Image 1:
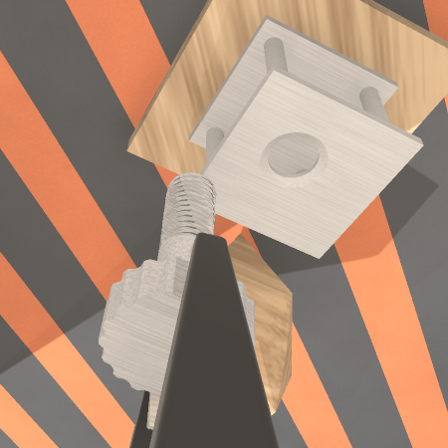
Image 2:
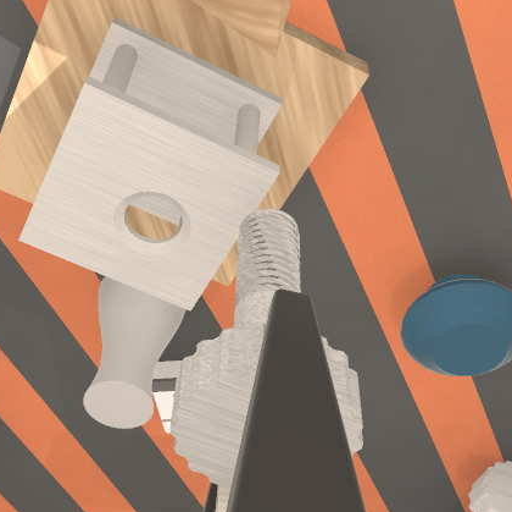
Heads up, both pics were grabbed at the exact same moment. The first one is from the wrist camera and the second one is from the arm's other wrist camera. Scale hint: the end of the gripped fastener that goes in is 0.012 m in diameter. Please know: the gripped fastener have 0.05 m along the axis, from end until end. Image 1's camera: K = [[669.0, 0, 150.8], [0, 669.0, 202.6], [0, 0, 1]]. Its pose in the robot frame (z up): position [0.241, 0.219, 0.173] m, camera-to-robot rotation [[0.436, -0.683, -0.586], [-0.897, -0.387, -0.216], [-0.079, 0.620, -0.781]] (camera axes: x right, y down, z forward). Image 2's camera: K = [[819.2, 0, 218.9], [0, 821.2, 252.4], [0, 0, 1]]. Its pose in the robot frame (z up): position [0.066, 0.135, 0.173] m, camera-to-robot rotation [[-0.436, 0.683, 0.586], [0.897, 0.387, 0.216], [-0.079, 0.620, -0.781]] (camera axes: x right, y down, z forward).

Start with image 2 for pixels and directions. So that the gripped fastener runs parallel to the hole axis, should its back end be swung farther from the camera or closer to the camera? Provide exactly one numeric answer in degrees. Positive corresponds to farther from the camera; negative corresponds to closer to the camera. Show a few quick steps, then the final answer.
If it were straight, the gripped fastener would be seen about 37° from end-on
It's seen about 38° from end-on
Its back end leans 38 - 37 = 1° farther from the camera, so its leading end points closer to the camera
Answer: -1
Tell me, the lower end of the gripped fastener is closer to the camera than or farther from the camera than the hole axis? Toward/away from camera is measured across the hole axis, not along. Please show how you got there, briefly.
Image 2: leading end at [268, 231], hole at [152, 223]
Image 1: leading end at [191, 191], hole at [293, 160]
Let g be the gap along the axis, d the offset away from image 2's camera, and s the offset to the right in image 2
s ≈ 23.5 mm
In image 2 it looks -4.0 mm out along the axis: 0.61 g + 0.79 d - 0.09 s = -4.0
In image 1 it looks 3.4 mm out along the axis: 0.58 g - 0.76 d - 0.3 s = 3.4
Solving: g = 7.4 mm, d = -8.1 mm
Answer: Closer
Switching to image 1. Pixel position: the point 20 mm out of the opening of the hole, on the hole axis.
[301, 212]
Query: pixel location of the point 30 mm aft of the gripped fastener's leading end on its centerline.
[183, 276]
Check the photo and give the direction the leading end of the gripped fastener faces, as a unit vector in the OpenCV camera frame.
[0.10, -0.60, 0.79]
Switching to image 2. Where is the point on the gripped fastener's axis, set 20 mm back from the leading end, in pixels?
[268, 301]
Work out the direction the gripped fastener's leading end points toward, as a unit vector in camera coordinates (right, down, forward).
[0.05, -0.64, 0.77]
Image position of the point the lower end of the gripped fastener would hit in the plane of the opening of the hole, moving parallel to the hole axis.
[270, 209]
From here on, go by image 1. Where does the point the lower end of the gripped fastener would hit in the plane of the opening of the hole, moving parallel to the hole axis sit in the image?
[192, 173]
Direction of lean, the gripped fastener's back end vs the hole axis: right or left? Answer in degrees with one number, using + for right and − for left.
-1
